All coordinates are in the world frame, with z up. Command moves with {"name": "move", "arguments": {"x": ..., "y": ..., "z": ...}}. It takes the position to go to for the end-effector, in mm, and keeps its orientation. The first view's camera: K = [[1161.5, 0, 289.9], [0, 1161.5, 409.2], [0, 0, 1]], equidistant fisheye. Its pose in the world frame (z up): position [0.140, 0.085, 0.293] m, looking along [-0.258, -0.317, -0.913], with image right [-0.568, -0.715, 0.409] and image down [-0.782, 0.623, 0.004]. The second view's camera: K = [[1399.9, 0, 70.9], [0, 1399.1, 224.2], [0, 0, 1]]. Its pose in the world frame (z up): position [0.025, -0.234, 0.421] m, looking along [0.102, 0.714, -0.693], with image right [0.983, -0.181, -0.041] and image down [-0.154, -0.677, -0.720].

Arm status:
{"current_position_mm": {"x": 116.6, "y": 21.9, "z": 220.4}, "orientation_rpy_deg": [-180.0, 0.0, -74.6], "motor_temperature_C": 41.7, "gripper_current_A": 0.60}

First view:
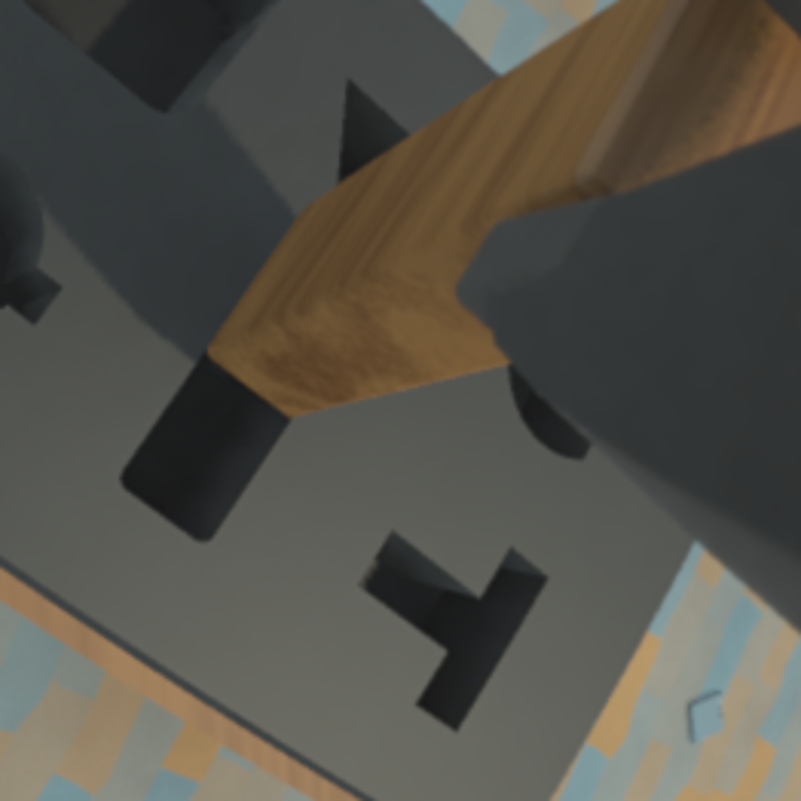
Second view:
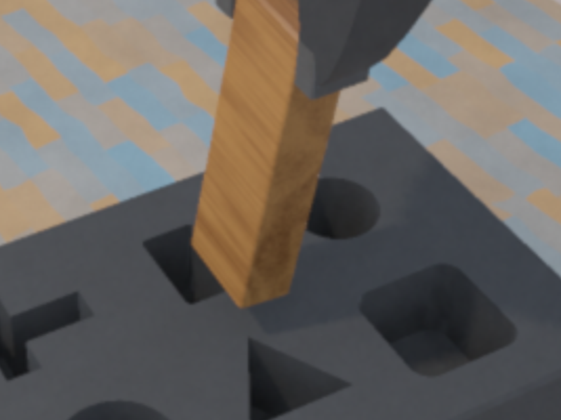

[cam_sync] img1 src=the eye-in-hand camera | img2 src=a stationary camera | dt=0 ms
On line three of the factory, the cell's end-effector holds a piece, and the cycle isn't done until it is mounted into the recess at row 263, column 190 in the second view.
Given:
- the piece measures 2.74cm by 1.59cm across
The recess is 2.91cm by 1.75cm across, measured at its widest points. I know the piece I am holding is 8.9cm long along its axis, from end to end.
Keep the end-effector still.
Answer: {"name": "move", "arguments": {"x": 116.6, "y": 21.9, "z": 220.4}}
